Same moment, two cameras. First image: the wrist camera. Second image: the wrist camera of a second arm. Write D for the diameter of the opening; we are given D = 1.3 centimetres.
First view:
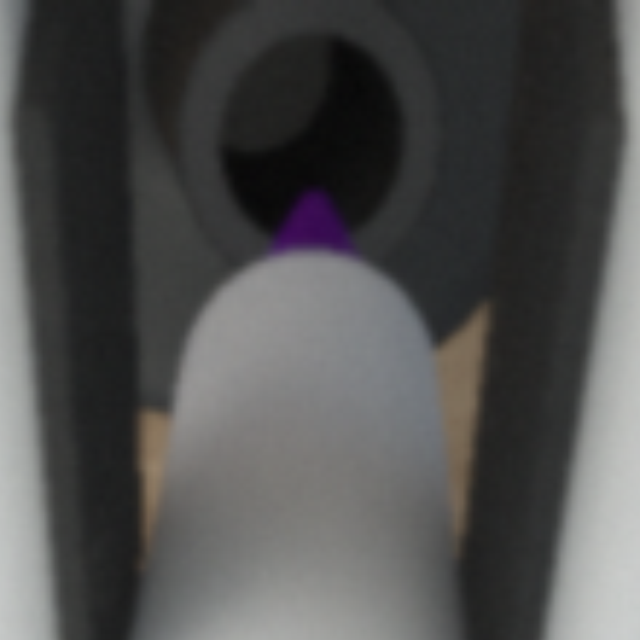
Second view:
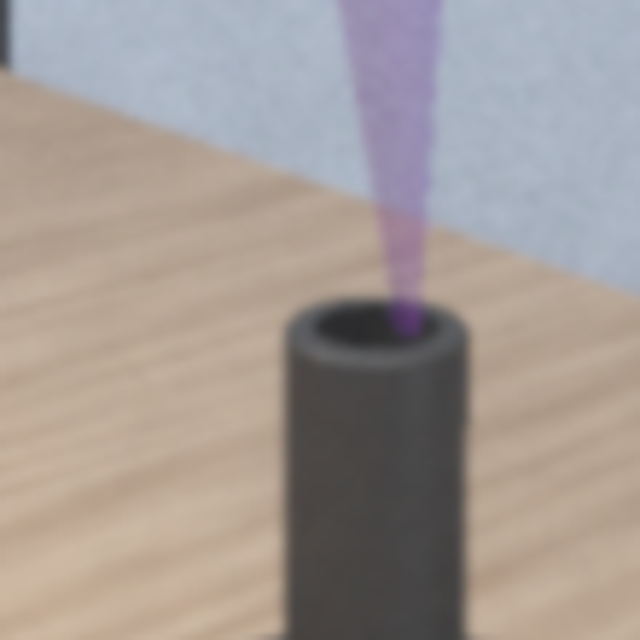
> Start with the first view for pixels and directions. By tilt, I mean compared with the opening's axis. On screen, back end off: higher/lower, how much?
Lower, 3°
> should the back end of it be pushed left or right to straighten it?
right
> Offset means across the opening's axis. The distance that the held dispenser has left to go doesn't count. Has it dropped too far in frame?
Yes
